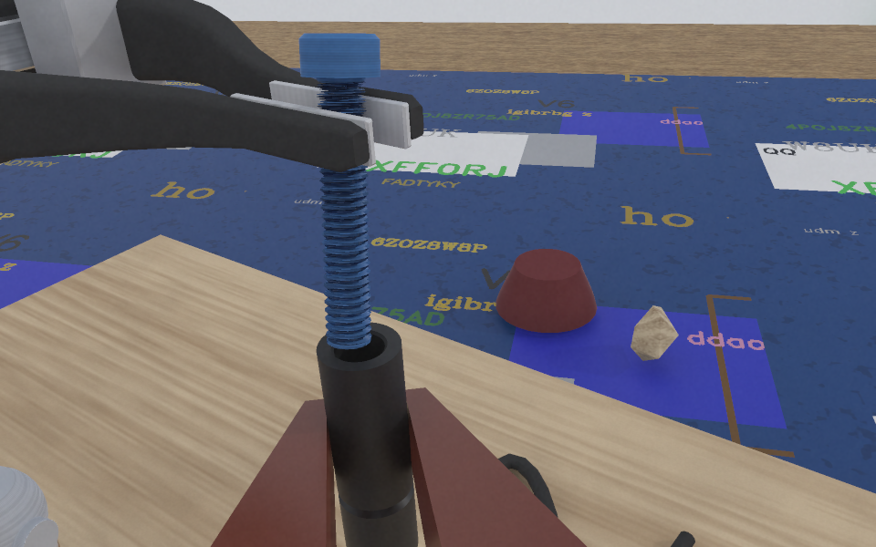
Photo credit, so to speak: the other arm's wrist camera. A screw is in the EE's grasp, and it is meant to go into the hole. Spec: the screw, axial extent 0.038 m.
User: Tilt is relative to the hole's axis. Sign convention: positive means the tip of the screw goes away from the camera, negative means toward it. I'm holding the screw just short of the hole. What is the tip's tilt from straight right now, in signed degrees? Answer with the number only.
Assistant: -12
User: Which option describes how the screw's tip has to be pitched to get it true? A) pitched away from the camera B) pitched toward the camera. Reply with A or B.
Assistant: A
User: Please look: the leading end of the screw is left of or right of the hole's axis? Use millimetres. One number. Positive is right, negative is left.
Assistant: -1
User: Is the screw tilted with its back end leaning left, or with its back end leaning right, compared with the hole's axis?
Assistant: Right
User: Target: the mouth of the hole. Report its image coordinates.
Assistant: (359, 345)
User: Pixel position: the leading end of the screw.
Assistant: (349, 341)
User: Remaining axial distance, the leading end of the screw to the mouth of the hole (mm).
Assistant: 1 mm
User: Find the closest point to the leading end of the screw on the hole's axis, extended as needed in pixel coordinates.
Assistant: (358, 338)
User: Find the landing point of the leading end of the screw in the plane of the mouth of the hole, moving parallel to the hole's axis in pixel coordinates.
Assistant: (349, 348)
